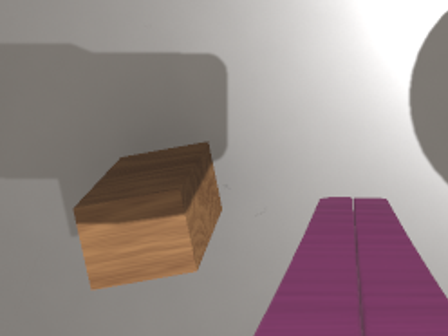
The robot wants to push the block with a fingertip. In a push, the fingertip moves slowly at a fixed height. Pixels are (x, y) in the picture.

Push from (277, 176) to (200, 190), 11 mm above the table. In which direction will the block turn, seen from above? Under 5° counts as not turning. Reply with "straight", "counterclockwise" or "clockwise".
straight
